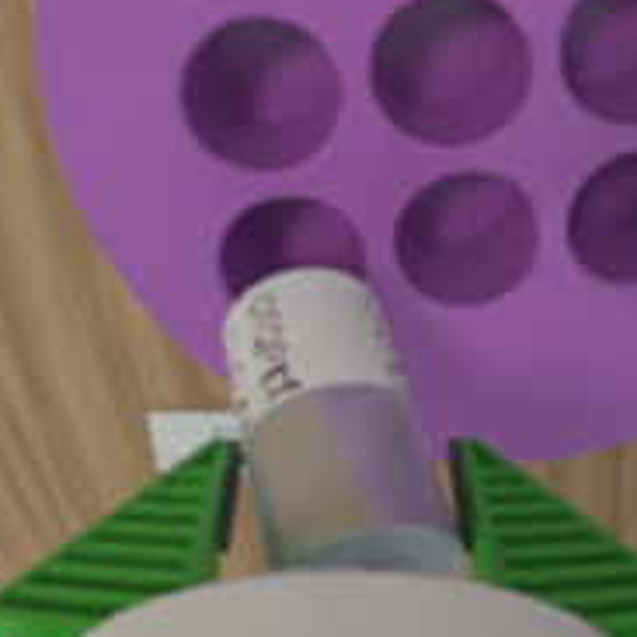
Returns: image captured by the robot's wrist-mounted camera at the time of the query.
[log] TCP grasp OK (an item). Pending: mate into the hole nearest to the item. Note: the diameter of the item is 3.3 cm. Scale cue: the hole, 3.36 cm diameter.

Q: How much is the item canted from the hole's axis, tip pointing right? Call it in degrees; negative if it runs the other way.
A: -13
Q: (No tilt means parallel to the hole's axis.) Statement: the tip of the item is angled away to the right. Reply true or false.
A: false
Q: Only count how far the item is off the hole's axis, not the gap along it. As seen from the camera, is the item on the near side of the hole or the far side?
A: far
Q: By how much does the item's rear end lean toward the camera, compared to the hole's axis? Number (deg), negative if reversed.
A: -10
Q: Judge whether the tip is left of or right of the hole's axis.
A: right
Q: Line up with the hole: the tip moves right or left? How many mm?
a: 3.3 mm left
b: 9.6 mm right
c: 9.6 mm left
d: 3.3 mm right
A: a
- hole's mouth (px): (293, 267)
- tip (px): (302, 328)
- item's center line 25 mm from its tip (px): (325, 418)
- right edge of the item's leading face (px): (377, 323)
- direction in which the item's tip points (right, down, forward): [-0.20, -0.60, 0.77]
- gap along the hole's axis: 15.4 mm
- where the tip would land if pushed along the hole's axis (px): (305, 291)
